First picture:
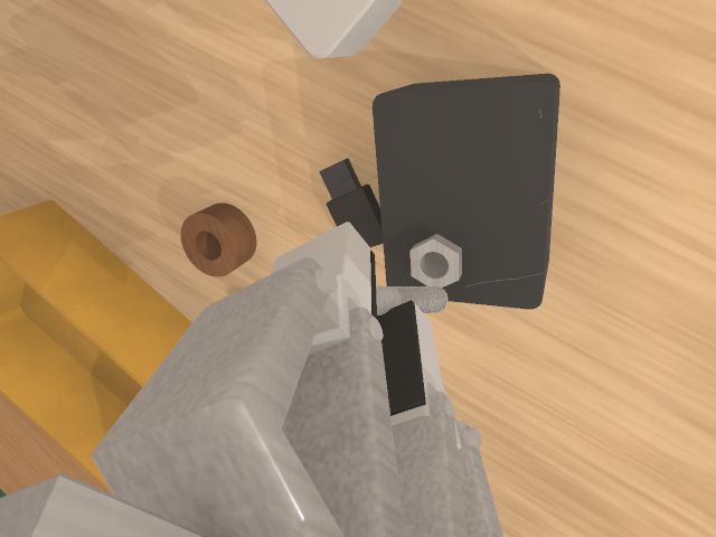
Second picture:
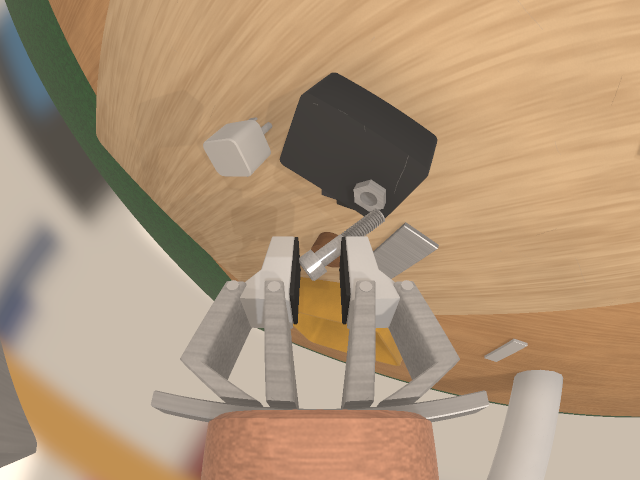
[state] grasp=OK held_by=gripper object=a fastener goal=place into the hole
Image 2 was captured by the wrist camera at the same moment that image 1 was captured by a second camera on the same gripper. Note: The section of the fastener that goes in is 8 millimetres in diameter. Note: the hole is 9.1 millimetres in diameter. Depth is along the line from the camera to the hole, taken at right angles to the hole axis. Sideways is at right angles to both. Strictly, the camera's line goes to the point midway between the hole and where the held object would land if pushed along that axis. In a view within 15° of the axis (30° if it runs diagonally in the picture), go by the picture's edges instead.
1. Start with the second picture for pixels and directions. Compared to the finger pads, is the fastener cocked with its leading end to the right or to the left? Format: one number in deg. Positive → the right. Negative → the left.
+53
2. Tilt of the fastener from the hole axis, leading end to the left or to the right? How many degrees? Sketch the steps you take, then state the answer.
Leading end at [379, 215]
30 mm back along its center line: [329, 252]
If it were straight, that would be at [357, 264]
The difference has a component of 30.6 px to the left
At about 2.32 px/mm, that's 30.6 / 2.32 = 13.2 mm
Its back end leans asin(13.2 / 30) = 26° that way, so its leading end points to the right
So: 26 degrees right
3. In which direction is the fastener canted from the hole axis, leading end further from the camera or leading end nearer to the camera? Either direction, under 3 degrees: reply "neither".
Nearer
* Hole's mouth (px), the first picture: [434, 265]
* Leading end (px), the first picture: [438, 299]
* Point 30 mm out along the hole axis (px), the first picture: [404, 310]
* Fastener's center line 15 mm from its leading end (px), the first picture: [406, 300]
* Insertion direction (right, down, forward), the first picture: [0.39, -0.40, 0.83]
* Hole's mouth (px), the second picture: [368, 199]
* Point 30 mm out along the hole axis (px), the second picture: [345, 244]
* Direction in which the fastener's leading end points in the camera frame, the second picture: [0.80, -0.58, 0.13]
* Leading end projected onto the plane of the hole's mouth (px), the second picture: [384, 204]
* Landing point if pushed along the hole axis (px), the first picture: [443, 288]
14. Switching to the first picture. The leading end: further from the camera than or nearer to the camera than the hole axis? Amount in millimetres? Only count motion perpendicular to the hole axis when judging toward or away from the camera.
5.4 mm further
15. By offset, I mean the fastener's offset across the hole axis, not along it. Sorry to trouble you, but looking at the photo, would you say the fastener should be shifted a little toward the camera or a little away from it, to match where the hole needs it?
toward
